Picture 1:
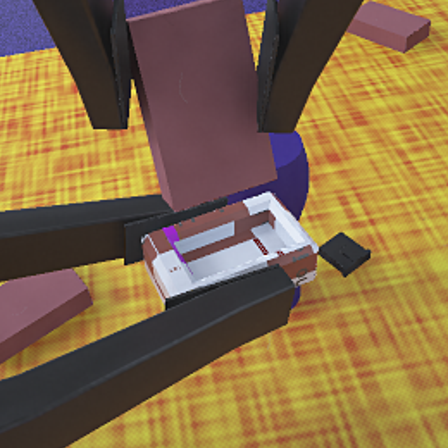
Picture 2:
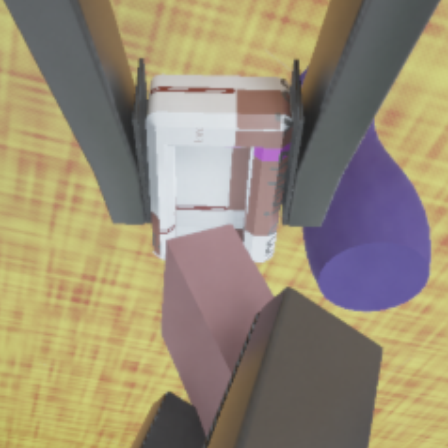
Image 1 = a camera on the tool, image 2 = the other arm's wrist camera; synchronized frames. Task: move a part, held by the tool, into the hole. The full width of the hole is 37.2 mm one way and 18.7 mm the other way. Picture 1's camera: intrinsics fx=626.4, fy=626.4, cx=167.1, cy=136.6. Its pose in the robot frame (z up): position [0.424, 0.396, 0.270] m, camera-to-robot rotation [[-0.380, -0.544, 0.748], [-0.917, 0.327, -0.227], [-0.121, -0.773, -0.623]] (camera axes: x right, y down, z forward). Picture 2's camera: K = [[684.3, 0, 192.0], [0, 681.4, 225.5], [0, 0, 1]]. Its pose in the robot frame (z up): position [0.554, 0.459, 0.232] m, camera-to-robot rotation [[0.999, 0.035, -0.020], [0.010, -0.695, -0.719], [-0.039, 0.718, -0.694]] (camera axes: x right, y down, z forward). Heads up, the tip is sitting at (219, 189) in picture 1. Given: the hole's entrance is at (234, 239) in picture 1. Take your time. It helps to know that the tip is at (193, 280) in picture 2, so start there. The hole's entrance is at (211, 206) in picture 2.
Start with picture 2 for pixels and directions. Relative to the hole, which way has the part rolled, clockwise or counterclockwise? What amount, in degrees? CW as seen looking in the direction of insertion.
4° clockwise
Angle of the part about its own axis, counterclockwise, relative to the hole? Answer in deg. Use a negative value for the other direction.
-4
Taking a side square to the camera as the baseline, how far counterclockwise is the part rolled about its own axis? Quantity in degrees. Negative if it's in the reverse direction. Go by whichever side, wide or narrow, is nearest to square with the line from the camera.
-20
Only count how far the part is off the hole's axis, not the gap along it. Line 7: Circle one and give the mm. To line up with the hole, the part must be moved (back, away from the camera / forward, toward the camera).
Back, away from the camera, 7 mm
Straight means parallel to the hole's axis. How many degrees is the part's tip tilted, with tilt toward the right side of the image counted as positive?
-23°
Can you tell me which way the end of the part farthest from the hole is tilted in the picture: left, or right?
Right
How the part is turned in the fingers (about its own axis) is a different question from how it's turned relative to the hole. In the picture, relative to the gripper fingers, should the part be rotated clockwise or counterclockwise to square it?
It should be rotated clockwise.
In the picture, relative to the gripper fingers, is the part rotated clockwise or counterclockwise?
It's rotated counterclockwise.
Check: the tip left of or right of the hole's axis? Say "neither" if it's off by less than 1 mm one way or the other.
Left
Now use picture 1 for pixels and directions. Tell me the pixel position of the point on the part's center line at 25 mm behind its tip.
(201, 111)
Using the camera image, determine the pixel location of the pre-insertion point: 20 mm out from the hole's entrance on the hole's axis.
(233, 195)
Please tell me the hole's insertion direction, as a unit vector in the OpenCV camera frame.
[0.07, 0.79, 0.60]
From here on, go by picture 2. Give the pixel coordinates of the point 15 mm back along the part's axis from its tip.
(220, 335)
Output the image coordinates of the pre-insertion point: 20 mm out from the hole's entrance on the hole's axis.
(210, 269)
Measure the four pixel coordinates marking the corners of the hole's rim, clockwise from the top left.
(172, 151), (254, 153), (243, 253), (174, 251)
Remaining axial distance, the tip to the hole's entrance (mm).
28 mm
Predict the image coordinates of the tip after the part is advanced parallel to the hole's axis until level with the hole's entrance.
(196, 187)
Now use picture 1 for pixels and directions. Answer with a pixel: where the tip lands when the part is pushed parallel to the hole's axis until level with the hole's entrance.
(221, 253)
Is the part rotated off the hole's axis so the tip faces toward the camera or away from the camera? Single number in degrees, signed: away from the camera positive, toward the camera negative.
-21
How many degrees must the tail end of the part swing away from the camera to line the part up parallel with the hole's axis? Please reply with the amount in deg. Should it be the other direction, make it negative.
-21
